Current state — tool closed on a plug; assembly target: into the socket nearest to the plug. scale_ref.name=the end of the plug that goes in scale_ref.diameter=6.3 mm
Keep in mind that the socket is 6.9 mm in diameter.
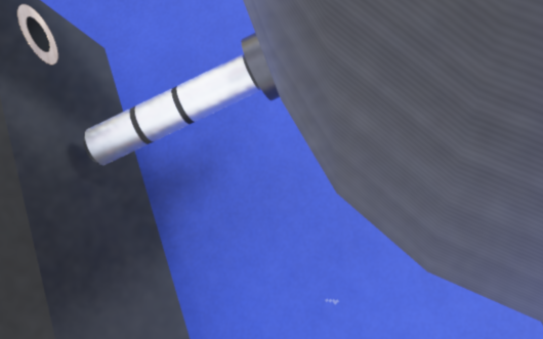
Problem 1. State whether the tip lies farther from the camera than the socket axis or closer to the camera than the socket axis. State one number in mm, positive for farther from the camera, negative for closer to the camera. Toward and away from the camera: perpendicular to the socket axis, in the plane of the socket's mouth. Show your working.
Tip at (91, 149), socket at (38, 34)
Gap along the axis ≈ 3.5 mm
Pushed straight in, it lands at (71, 158)
Its miss has a component of 29.1 px closer to the camera
Scale that way ≈ 2.35 px/mm
Offset = 29.1 / 2.35 = 12.4 mm
Answer: -12.4

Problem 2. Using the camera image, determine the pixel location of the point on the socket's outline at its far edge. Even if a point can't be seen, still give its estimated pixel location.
(45, 32)

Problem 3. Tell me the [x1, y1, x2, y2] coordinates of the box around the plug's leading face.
[83, 137, 98, 162]

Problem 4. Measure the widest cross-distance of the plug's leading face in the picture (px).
27 px

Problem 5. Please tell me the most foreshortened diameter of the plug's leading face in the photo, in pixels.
11 px

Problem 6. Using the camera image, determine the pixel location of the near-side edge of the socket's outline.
(30, 36)

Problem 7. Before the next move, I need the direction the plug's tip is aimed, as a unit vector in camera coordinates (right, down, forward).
[-0.90, 0.42, 0.11]

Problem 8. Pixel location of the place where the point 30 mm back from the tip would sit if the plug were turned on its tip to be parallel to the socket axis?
(257, 69)
